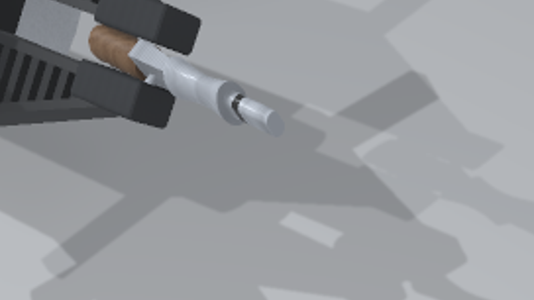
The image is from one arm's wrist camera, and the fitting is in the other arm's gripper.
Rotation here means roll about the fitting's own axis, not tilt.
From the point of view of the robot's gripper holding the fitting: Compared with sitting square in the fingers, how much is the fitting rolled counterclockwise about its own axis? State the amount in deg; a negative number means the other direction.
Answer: 22

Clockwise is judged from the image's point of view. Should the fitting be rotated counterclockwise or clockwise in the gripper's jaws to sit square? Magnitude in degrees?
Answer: Counterclockwise, 22 degrees

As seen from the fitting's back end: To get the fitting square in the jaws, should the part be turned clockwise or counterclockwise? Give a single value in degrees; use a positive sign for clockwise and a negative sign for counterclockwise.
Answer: 22

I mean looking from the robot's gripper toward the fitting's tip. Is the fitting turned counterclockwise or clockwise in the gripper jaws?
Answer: Counterclockwise
